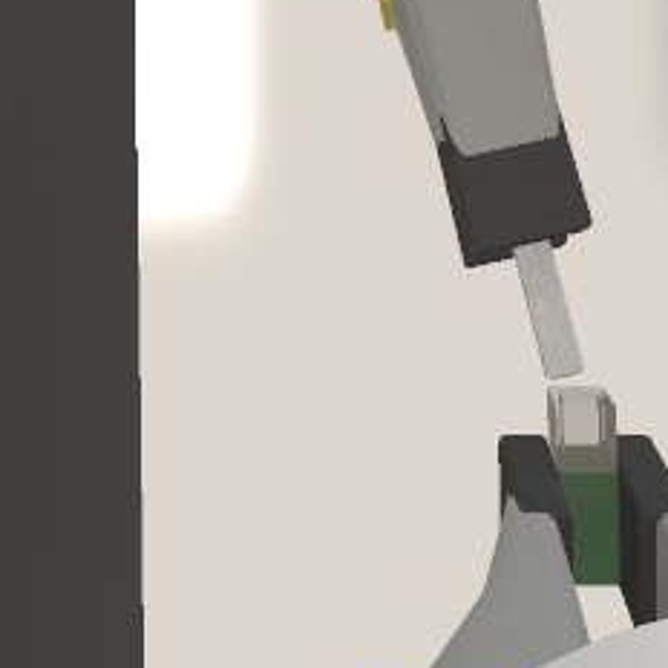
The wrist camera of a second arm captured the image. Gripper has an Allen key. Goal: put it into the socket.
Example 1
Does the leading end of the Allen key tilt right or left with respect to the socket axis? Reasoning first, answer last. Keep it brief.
Leading end at (565, 375)
10 mm back along its center line: (546, 305)
If it were straight, that would be at (564, 305)
The difference has a component of 17.6 px left
At about 6.77 px/mm, that's 17.6 / 6.77 = 2.6 mm
Its rear end leans asin(2.6 / 10) = 15° that way, so its leading end points right
Final answer: Right
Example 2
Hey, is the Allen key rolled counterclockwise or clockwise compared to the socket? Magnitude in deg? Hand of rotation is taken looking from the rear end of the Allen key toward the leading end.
Hard to tell from this view: probably between 15° clockwise and 16° counterclockwise. I'd look again from closer, or from another side.
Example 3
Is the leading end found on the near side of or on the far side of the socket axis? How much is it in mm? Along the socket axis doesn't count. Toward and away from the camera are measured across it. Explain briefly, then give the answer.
Leading end at (565, 375), socket at (580, 396)
Gap along the axis ≈ 3.4 mm
Pushed straight in, it lands at (566, 400)
Its miss has a component of 4.0 px to the near side
Scale that way ≈ 2.37 px/mm
Offset = 4.0 / 2.37 = 1.7 mm
Final answer: 1.7 mm to the near side
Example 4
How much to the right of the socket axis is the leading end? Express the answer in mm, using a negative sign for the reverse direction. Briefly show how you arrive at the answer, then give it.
Leading end at (565, 375), socket at (580, 396)
Gap along the axis ≈ 3.4 mm
Pushed straight in, it lands at (566, 400)
Its miss has a component of 14.5 px left
Scale that way ≈ 6.92 px/mm
Offset = 14.5 / 6.92 = 2.1 mm
Final answer: -2.1
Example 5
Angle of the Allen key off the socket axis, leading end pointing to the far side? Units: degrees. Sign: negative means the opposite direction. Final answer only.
-14
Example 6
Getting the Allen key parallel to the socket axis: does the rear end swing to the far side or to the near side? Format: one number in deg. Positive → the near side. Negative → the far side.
14
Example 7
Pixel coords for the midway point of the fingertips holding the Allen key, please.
(523, 249)
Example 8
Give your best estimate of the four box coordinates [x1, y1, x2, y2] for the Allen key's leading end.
[546, 371, 584, 380]
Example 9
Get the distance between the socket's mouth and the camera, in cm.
14.2 cm
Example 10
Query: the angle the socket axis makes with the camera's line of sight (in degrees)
71
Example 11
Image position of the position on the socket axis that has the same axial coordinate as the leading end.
(580, 372)
